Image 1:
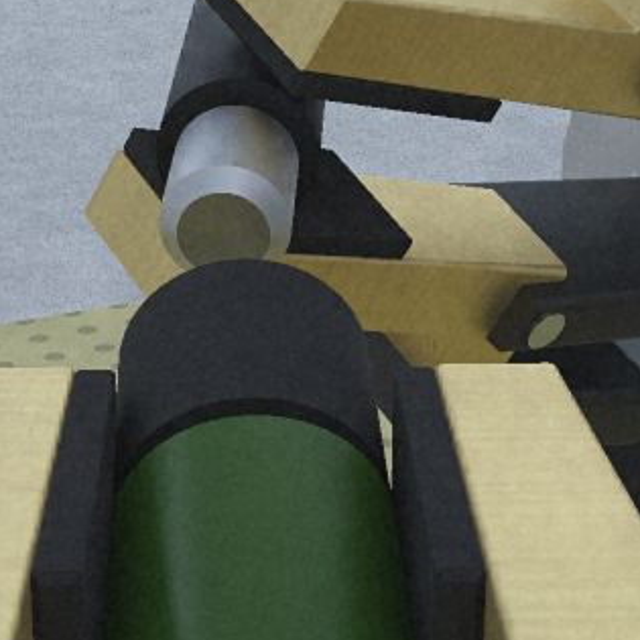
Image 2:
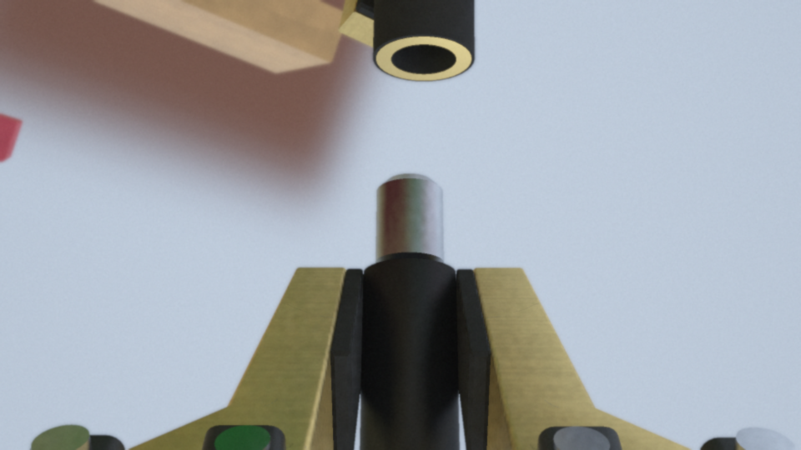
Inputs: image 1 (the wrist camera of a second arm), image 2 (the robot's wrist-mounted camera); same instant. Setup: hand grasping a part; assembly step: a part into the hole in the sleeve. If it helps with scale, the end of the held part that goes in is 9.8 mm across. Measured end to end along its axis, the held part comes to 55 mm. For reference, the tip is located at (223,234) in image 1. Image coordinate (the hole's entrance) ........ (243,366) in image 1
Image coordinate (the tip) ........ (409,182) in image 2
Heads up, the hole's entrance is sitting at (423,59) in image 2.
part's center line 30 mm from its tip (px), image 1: (251,78)
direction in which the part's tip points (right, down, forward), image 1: [-0.07, 0.45, -0.89]
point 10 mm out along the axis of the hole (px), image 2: (423,119)
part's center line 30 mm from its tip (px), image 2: (409,386)
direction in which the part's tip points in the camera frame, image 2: [0.00, -0.93, 0.36]
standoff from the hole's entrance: 20.1 mm
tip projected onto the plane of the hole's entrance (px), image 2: (411,59)
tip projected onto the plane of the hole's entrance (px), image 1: (230,389)
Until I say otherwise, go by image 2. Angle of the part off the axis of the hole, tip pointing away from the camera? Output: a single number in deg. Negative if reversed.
6.3
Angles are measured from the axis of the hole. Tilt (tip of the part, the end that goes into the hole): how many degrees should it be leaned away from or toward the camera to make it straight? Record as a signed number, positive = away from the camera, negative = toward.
-6.3°
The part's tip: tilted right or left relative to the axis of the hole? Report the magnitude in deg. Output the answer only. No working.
left, 0.7 degrees
